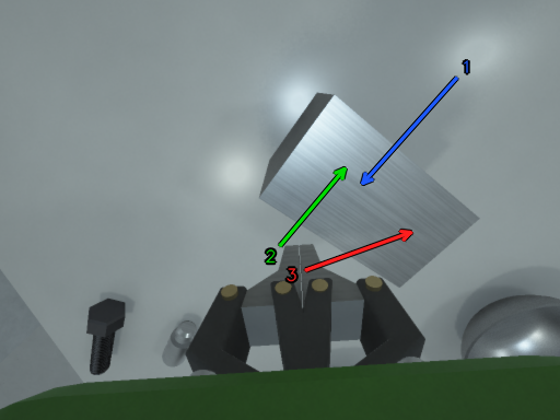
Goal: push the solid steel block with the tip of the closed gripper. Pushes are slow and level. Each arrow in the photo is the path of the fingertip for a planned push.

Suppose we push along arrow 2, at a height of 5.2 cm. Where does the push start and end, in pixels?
From (280, 245) to (344, 168)

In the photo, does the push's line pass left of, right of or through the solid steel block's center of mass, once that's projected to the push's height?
Left of it

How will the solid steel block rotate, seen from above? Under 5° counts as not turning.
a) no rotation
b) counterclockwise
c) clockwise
c
